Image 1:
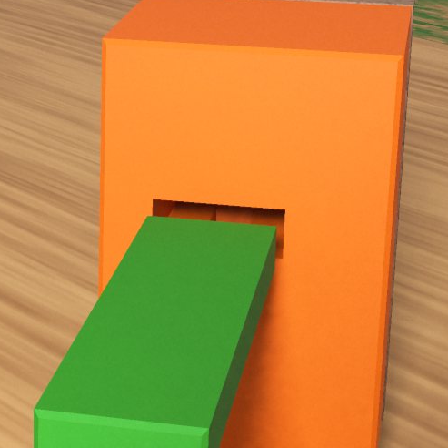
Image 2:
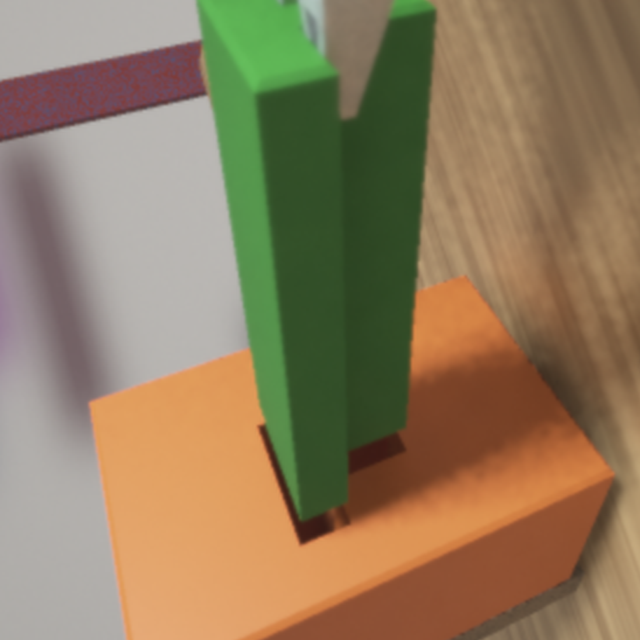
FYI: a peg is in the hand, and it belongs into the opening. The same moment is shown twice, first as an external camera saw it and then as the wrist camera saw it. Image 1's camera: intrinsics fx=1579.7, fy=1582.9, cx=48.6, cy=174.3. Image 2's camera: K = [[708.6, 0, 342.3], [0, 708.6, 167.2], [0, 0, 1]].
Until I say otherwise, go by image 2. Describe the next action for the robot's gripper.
It's lined up and straight, so slide it straight in.
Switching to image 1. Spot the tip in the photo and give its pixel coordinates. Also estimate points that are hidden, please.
[209, 280]
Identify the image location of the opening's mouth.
[215, 266]
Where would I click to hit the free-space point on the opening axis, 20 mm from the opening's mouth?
[204, 293]
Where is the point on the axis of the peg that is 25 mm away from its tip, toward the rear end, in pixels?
[194, 316]
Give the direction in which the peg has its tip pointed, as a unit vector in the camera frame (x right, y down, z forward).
[0.24, -0.29, 0.93]
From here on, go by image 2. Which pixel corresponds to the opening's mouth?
[339, 457]
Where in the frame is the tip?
[340, 438]
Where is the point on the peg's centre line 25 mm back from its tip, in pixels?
[338, 380]
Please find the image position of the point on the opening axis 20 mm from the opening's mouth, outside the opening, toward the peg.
[337, 414]
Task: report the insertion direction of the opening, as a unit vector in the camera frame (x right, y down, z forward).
[0.01, 0.78, 0.62]
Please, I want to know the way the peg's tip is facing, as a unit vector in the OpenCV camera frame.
[0.02, 0.78, 0.62]
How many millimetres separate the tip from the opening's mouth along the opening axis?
9.3 mm
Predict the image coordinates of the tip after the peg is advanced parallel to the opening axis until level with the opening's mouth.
[340, 457]
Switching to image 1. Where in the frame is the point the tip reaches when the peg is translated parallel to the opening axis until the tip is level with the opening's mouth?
[215, 268]
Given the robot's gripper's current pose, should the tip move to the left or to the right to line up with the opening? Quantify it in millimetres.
0.1 mm right
